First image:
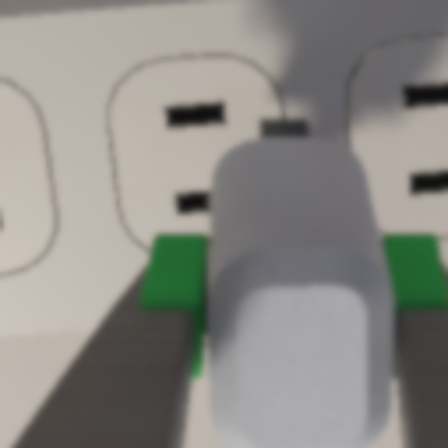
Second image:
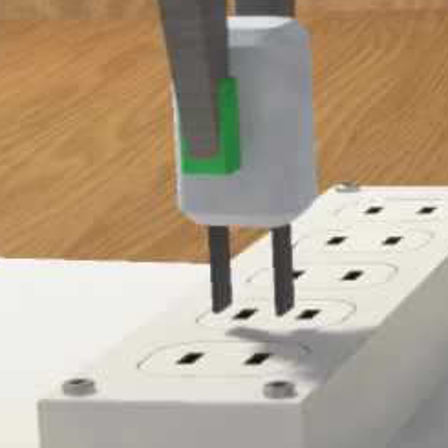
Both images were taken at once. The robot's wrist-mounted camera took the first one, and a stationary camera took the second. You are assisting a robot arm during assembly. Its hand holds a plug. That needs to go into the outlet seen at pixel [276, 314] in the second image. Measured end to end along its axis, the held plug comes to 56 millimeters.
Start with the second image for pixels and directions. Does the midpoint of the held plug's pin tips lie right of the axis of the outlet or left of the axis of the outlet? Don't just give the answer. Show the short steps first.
Tip at (253, 311), outlet at (276, 314)
Gap along the axis ≈ 3.5 mm
Pushed straight in, it lands at (254, 329)
Its miss has a component of 22.7 px left
Scale that way ≈ 5.26 px/mm
Offset = 22.7 / 5.26 = 4.3 mm
=> Left
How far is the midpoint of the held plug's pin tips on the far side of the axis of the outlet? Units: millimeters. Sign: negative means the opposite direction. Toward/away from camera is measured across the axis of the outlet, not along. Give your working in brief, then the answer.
The second image: tip at (253, 311), outlet at (276, 314)
The first image: tip at (283, 167), outlet at (200, 158)
Let g be the gap along the axis, d the offset away from the second image's camera, and s the offset to the right in the second image
s ≈ -4.3 mm
In the second image it looks 0.9 mm out along the axis: 0.97 g + 0.24 d = 0.9
In the first image it looks 11.2 mm across the axis (right is positive): -0.87 d - 0.5 s = 11.2
Solving: g = 3.5 mm, d = -10.4 mm
=> -10.4
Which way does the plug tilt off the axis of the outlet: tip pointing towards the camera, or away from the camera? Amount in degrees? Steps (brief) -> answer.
If it were straight, the plug would be seen about 76° from end-on
It's seen about 74° from end-on
Its rear end leans 76 - 74 = 2° towards the camera, so its tip points away from the camera
=> 2° away
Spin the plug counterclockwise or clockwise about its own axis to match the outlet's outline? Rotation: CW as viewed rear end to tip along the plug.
Counterclockwise
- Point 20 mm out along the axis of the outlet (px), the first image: (193, 219)
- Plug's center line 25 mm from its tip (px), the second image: (247, 183)
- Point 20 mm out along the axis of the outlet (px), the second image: (271, 214)
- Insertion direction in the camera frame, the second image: [0.03, 0.99, 0.14]
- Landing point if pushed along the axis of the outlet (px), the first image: (283, 157)
